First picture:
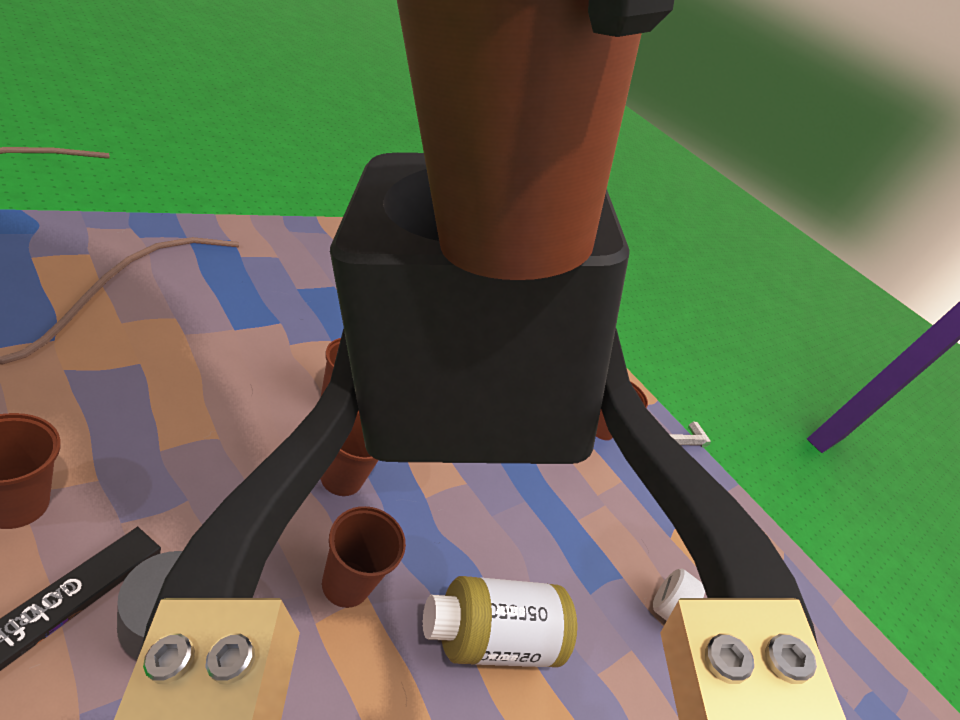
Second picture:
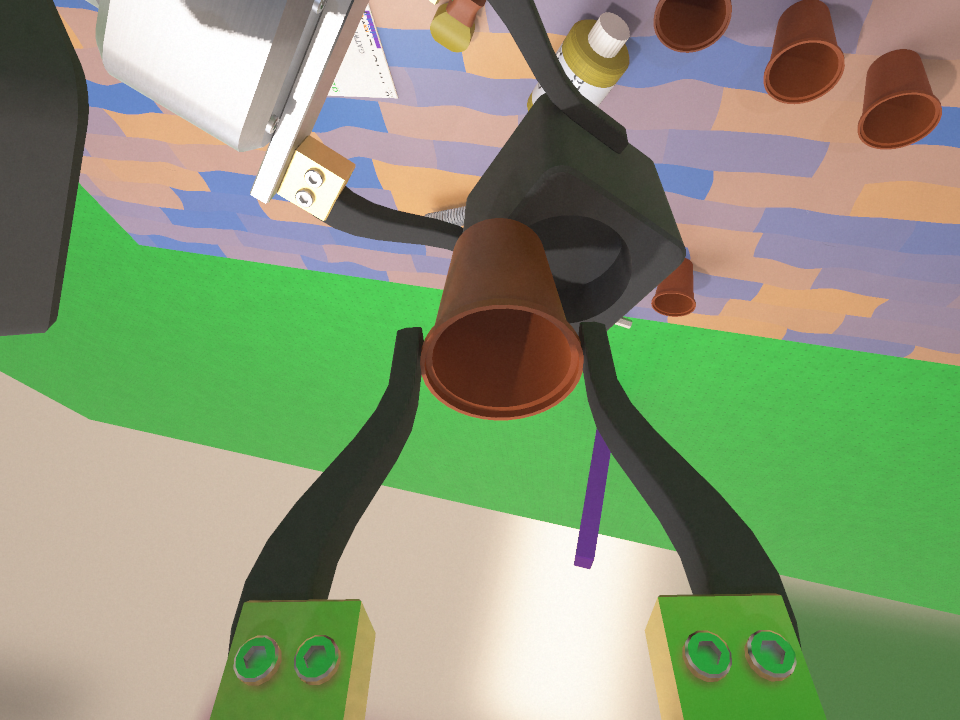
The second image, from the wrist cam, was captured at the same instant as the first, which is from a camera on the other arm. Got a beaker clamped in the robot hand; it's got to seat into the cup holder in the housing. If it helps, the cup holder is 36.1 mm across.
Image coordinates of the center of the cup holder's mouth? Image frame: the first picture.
(481, 198)
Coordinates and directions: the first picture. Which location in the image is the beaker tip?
(516, 241)
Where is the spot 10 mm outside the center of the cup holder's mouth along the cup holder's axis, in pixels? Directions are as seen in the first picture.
(481, 143)
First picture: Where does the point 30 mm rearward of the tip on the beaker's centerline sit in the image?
(521, 29)
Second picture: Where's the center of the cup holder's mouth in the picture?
(564, 273)
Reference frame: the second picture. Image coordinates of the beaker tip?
(498, 258)
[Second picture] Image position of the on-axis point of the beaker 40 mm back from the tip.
(501, 364)
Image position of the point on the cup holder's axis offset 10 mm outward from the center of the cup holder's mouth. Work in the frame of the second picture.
(566, 296)
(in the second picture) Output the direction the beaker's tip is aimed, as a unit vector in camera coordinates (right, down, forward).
[0.01, -0.70, 0.71]
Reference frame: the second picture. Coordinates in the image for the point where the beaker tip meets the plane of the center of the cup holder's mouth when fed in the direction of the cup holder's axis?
(498, 257)
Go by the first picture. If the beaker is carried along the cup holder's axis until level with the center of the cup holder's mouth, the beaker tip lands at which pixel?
(516, 244)
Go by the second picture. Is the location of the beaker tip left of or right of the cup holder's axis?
Left
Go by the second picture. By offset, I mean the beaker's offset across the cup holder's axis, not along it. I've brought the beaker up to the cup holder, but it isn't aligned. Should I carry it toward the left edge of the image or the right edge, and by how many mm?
The right edge, 17 mm
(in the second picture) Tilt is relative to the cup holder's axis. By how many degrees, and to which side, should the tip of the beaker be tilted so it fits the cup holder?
2° to the right
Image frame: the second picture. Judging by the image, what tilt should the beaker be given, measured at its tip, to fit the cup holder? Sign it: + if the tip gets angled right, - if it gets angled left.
2°
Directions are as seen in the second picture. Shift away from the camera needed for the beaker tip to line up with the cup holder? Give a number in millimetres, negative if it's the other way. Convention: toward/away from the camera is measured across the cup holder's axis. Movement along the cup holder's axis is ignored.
7
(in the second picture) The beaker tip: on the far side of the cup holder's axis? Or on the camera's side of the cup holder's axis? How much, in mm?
Camera's side, 7 mm
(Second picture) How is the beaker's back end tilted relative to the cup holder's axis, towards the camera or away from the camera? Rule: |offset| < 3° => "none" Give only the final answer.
none
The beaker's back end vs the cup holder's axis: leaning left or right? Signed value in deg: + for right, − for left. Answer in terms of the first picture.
-1
